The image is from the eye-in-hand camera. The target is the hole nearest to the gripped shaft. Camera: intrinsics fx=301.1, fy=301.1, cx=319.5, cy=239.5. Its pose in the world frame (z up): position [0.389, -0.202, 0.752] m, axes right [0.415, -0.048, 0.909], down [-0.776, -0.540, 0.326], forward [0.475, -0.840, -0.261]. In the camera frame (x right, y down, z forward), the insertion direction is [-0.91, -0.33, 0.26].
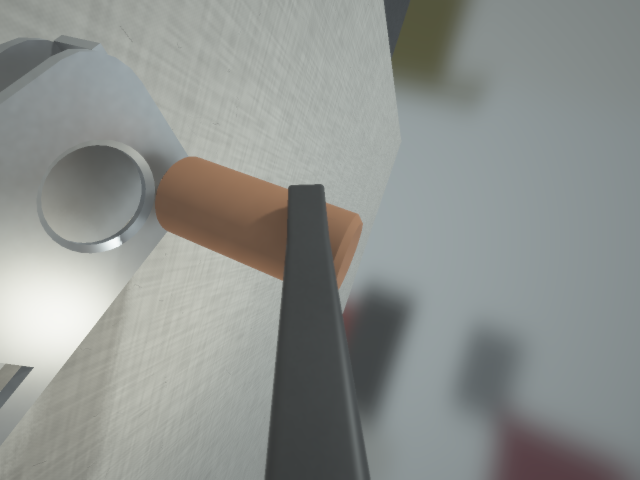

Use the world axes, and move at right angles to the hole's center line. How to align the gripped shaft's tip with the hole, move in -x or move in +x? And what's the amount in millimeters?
-x, 18.0 mm
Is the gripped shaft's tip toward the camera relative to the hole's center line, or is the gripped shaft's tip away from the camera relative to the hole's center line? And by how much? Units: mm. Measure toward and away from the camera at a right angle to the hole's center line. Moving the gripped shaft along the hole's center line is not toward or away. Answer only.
away, 20.3 mm
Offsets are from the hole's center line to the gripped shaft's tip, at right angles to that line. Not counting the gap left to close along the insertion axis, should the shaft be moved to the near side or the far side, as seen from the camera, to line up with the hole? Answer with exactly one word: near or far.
near
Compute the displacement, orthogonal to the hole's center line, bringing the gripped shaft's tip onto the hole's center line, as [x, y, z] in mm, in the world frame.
[-18.0, 13.9, 0.0]
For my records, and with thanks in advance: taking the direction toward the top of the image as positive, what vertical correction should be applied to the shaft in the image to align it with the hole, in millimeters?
-10.2 mm
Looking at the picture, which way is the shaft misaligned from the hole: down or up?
Up
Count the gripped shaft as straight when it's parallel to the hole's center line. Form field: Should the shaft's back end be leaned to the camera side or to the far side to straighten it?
The back end should be leaned 3° to the camera side.
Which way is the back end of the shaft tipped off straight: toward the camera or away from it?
The back end is tipped away from the camera.
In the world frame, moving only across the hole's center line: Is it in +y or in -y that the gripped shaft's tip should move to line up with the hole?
+y
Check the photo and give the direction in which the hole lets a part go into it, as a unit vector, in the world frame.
[0.00, 0.00, -1.00]
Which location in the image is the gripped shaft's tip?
[183, 194]
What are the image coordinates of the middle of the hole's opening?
[106, 198]
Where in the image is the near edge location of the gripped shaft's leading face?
[159, 183]
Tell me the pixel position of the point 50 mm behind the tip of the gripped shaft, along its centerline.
[309, 243]
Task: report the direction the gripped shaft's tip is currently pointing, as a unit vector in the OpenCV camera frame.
[-0.91, -0.35, 0.22]
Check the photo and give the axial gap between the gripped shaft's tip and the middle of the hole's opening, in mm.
7.0 mm
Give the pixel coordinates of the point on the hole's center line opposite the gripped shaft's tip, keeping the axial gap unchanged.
[123, 205]
